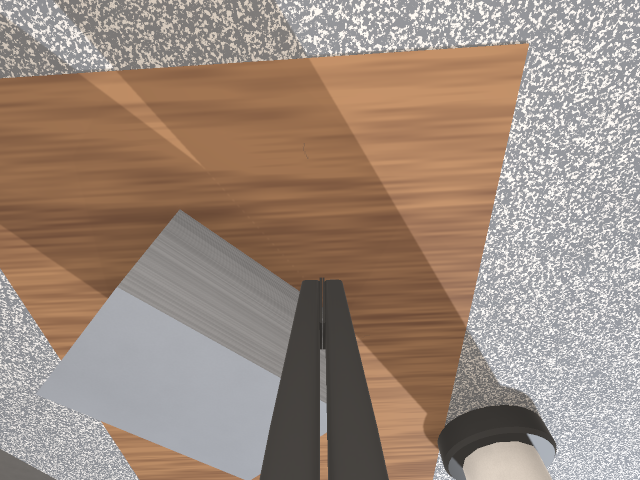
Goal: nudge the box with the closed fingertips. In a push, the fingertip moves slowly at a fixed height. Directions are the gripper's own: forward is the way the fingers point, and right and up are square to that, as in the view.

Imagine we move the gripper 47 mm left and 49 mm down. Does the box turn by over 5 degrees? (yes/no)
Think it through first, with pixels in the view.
The push goes from (322, 290) to (222, 372).
In the view, it goes mostly left.
The center of mass is at (215, 351). Projected to the push's height, it's at (201, 394).
The push's line passes through the center of mass.
Pushing left, through the center of mass, slides it with almost no turn.
Answer: no

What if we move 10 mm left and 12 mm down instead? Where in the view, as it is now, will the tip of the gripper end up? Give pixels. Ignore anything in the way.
(298, 313)

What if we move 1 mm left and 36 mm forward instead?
(320, 243)

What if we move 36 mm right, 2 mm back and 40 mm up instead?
(430, 197)

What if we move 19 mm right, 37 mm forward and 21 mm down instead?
(357, 277)
